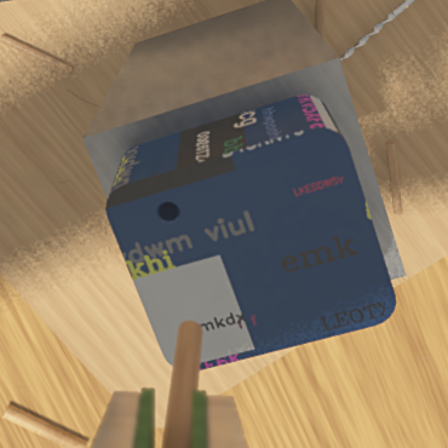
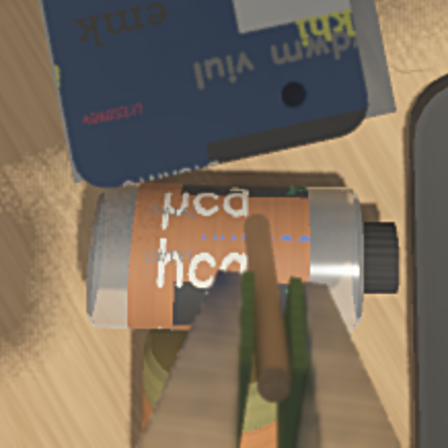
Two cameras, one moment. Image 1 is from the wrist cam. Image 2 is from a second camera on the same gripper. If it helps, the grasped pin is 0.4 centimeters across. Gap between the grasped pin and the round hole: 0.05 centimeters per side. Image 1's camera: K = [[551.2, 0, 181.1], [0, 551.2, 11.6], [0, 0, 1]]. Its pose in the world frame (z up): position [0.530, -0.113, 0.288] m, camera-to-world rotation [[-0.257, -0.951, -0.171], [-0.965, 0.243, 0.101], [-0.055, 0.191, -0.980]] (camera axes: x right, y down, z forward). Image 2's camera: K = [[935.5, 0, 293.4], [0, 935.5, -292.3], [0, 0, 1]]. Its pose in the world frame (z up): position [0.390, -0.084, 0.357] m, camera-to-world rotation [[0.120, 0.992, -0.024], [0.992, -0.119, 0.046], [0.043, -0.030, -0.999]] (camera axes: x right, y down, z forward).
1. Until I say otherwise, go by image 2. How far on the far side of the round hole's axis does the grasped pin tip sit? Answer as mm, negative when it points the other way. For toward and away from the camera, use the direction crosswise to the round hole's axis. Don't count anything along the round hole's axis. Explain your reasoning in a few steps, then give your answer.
Image 2: tip at (256,226), round hole at (293,95)
Image 1: tip at (190,331), round hole at (168,212)
Let g be the gap along the axis, d the offset away from image 2's camera, and s the offset to the right in image 2
s ≈ -7.7 mm
In image 2 it looks 17.9 mm out along the axis: 0.36 g + 0.93 d + 0.05 s = 17.9
In image 1 it looks 17.3 mm out along the axis: 0.52 g - 0.81 d + 0.28 s = 17.3
Solving: g = 42.4 mm, d = 3.2 mm
Answer: 3.2
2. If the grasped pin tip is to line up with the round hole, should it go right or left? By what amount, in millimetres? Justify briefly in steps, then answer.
Tip at (256,226), round hole at (293,95)
Gap along the axis ≈ 42.5 mm
Pushed straight in, it lands at (255,115)
Its miss has a component of 38.8 px left
Scale that way ≈ 5.01 px/mm
Offset = 38.8 / 5.01 = 7.7 mm
Answer: 7.7 mm right
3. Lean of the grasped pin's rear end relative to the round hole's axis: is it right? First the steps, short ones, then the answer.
Tip at (256,226)
30 mm back along its center line: (270,348)
If it were straight, that would be at (257,355)
The difference has a component of 13.2 px right
At about 8.21 px/mm, that's 13.2 / 8.21 = 1.6 mm
Its rear end leans asin(1.6 / 30) = 3° that way, so its tip points left
Answer: Yes
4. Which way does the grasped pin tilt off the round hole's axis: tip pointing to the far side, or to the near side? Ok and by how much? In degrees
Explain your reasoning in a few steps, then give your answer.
Tip at (256,226)
30 mm back along its center line: (270,348)
If it were straight, that would be at (257,355)
The difference has a component of 5.4 px to the near side
At about 8.34 px/mm, that's 5.4 / 8.34 = 0.6 mm
Its rear end leans asin(0.6 / 30) = 1° that way, so its tip points to the far side
Answer: 1° to the far side
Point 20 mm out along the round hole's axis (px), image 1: (160,266)
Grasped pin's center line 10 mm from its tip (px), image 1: (184,385)
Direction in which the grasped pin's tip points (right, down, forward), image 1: [0.10, -0.22, 0.97]
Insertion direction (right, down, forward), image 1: [0.05, -0.19, 0.98]
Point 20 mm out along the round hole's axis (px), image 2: (298,138)
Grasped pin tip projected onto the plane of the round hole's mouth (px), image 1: (197,195)
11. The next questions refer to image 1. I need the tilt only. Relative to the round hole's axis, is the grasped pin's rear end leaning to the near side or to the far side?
Far side
